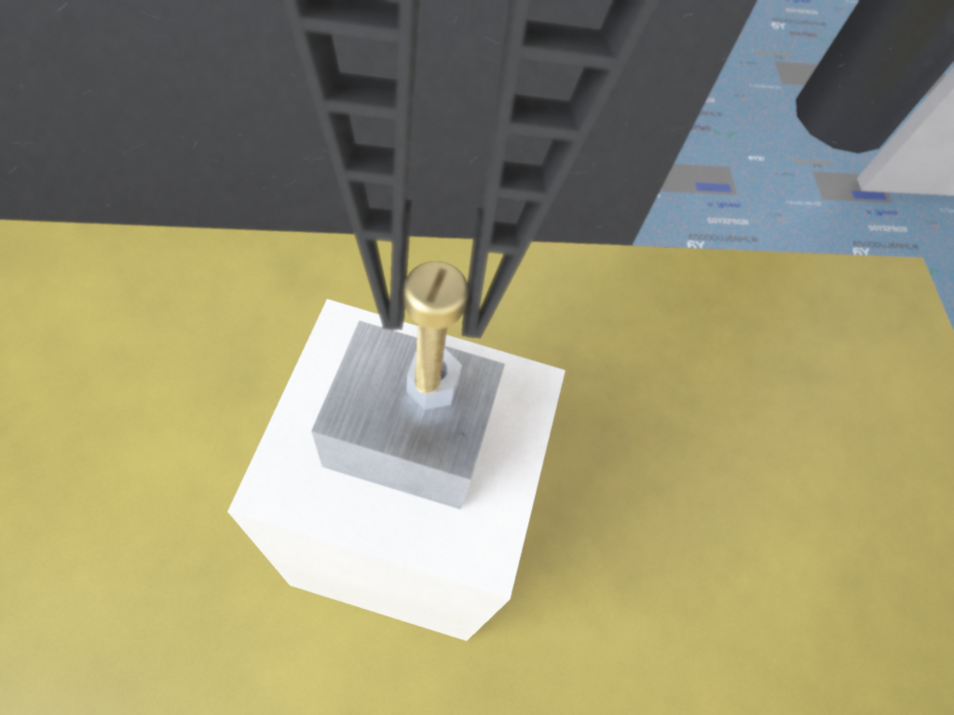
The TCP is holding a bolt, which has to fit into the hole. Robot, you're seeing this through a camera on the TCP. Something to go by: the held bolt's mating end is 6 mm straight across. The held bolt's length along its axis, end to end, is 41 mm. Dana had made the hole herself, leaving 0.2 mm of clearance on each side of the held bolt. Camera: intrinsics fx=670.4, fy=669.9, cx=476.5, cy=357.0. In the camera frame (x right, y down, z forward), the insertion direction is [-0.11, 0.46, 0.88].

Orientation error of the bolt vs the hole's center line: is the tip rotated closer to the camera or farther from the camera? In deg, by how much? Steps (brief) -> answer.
If it were straight, the bolt would be seen about 26° from end-on
It's seen about 26° from end-on
Its upper end leans 26 - 26 = 0°
=> 0 degrees

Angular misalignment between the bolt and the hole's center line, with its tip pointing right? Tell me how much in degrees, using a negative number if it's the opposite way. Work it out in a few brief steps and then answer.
Tip at [427, 383]
30 mm back along its center line: [433, 317]
If it were straight, that would be at [433, 317]
The difference has a component of 0.0 px left
At about 5.13 px/mm, that's 0.0 / 5.13 = 0.0 mm
Its upper end leans asin(0.0 / 30) = 0° that way
=> 0

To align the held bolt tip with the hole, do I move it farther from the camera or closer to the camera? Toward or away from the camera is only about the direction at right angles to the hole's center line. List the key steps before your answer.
Tip at [427, 383], hole at [434, 369]
Gap along the axis ≈ 2.5 mm
Pushed straight in, it lands at [426, 387]
Its miss has a component of 18.8 px closer to the camera
Scale that way ≈ 3.75 px/mm
Offset = 18.8 / 3.75 = 5.0 mm
=> farther

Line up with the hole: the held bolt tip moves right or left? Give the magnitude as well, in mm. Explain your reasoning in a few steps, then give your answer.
Tip at [427, 383], hole at [434, 369]
Gap along the axis ≈ 2.5 mm
Pushed straight in, it lands at [426, 387]
Its miss has a component of 6.1 px left
Scale that way ≈ 4.18 px/mm
Offset = 6.1 / 4.18 = 1.5 mm
=> 1.5 mm right
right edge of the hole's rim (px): [447, 370]
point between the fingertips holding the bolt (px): [432, 327]
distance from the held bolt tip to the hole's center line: 5.2 mm
